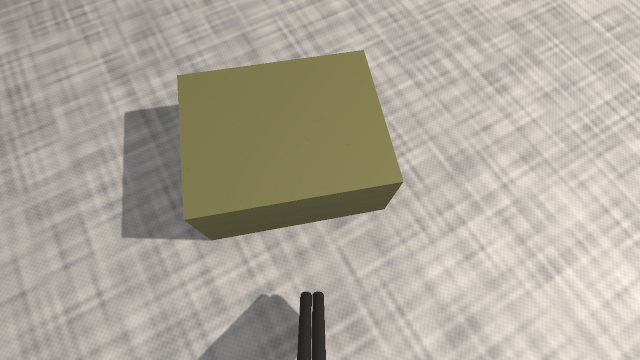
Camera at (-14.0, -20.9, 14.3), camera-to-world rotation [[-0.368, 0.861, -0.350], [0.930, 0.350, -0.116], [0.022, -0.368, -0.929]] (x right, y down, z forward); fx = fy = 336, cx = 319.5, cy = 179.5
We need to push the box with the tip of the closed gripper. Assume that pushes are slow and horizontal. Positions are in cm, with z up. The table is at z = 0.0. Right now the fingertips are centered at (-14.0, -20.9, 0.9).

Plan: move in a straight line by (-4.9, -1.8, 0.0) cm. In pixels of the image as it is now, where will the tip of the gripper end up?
(315, 182)

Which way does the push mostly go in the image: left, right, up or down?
up

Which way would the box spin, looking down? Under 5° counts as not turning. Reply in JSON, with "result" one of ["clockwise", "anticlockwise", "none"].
{"result": "anticlockwise"}

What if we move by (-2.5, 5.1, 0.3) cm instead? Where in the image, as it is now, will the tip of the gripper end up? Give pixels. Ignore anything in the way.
(466, 300)

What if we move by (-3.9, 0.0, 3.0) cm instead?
(357, 193)
